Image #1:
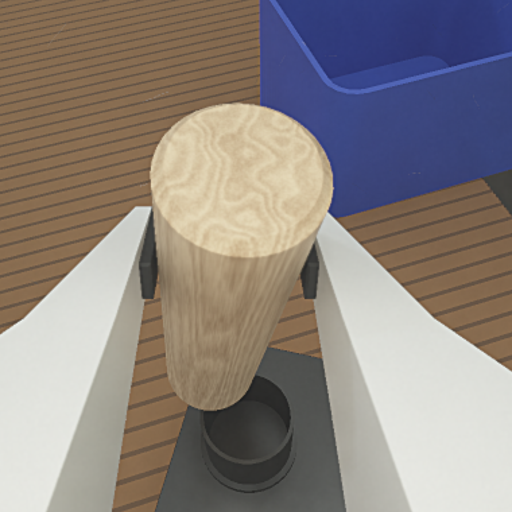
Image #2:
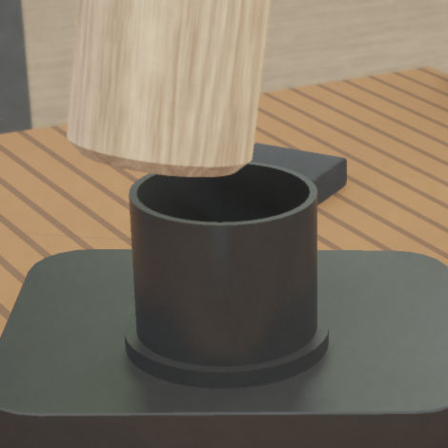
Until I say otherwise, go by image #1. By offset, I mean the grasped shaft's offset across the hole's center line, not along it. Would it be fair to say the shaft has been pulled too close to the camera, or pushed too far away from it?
pushed
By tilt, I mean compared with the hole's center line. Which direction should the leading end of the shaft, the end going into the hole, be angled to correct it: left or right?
right
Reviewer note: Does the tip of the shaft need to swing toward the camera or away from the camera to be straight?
The tip needs to swing 10° toward the camera.
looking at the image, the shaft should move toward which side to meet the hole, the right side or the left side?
the right side
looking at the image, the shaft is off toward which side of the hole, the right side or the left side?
the left side
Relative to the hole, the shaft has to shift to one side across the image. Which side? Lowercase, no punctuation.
right
